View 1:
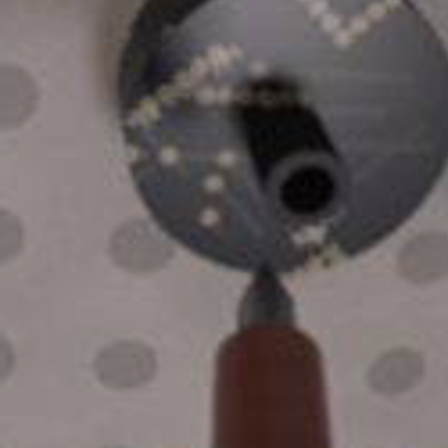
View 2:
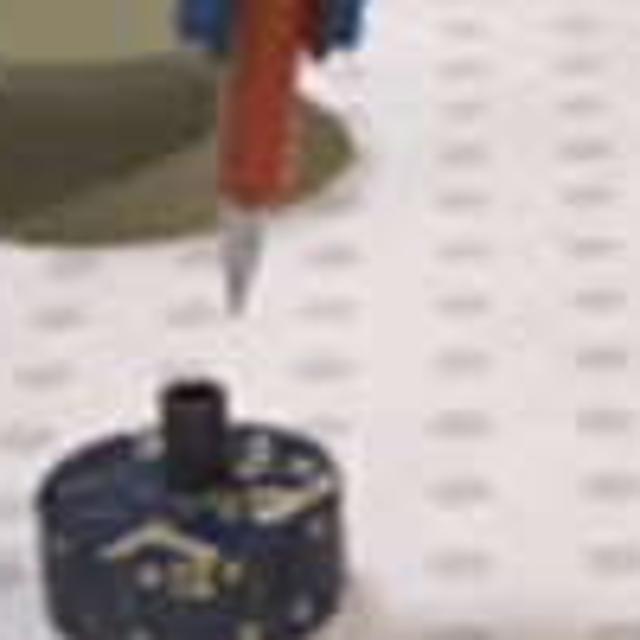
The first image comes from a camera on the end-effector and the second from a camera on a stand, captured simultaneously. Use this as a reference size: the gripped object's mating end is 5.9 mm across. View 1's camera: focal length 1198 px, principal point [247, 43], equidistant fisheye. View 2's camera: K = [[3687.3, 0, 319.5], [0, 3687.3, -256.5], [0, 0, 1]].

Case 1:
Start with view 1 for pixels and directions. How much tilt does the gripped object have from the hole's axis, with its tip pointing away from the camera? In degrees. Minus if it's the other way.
5

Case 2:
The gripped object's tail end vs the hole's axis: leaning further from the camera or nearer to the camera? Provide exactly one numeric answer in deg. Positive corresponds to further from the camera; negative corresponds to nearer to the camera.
-5

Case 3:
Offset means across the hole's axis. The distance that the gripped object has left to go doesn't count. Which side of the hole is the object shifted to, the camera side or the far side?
The far side, 1.4 mm.

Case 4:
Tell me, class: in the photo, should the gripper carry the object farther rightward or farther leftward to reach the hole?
It should carry it farther rightward.
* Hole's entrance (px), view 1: [308, 190]
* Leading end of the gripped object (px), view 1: [264, 263]
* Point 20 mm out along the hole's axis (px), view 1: [351, 290]
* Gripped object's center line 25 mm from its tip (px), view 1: [270, 407]
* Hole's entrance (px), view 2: [192, 392]
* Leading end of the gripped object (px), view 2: [234, 318]
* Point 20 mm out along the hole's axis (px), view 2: [182, 252]
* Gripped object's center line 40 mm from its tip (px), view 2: [266, 37]
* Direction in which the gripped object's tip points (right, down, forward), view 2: [-0.11, 0.95, 0.28]
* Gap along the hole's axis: 8.3 mm
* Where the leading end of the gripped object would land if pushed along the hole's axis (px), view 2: [237, 376]
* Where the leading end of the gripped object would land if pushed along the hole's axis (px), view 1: [251, 223]

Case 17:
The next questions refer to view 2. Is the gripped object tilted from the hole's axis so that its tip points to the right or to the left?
Left

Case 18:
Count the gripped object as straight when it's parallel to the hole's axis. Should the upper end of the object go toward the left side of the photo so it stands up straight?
Yes
